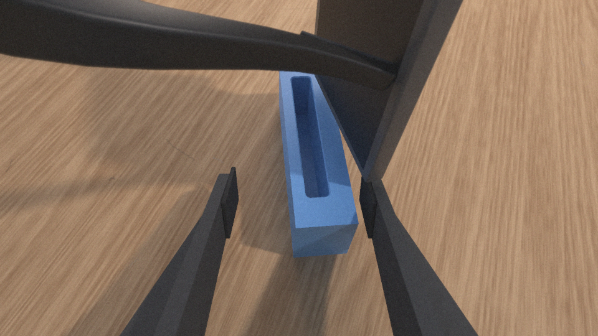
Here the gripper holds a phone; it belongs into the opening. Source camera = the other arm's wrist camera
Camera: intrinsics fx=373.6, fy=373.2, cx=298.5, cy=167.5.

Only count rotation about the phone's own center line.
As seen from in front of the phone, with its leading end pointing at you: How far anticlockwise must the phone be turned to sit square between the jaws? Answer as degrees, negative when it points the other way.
12
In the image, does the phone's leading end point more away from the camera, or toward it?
away
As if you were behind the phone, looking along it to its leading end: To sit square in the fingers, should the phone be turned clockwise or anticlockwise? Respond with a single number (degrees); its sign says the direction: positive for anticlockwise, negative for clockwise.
-12
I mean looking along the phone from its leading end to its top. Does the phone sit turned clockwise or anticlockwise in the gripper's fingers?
clockwise
